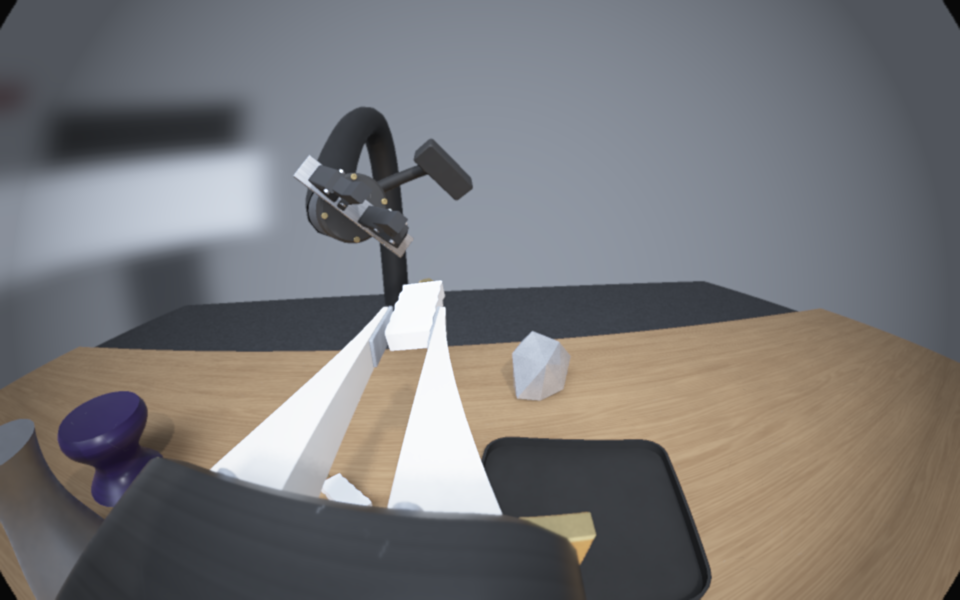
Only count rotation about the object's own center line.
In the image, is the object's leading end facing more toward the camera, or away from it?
Away
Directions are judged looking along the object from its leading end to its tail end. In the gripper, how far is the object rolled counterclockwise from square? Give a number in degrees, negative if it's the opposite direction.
-7
